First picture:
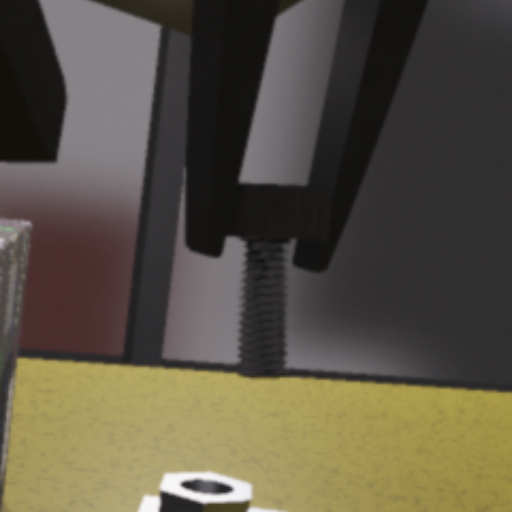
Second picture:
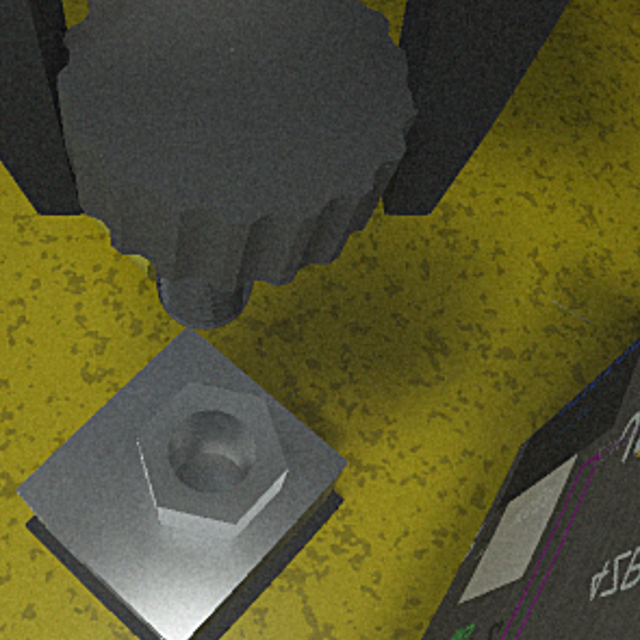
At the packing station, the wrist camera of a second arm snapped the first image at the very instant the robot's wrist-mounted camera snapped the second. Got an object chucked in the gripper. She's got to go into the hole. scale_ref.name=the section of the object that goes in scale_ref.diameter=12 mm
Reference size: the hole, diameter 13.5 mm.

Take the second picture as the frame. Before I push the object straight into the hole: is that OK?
Not yet. Tilt the object's tail end 4 degrees left and 5 degrees away from the camera, pivoting on its leading end. Shift the object 2 mm right and 12 mm towards the camera. Then push it straight in.
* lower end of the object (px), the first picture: x=262, y=375
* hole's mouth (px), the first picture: x=207, y=486
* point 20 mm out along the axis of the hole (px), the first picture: x=217, y=405
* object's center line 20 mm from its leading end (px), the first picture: x=264, y=288
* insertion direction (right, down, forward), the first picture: [-0.14, 0.98, 0.14]
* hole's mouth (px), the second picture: x=211, y=451
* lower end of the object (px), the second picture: x=202, y=288
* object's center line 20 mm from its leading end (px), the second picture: x=216, y=208
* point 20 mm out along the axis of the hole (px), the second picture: x=214, y=404
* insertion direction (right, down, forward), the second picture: [-0.05, 0.41, 0.91]
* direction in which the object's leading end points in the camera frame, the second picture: [-0.11, 0.32, 0.94]
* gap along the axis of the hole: 30 mm
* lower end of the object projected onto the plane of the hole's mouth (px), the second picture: x=201, y=380
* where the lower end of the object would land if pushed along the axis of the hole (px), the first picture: x=245, y=500
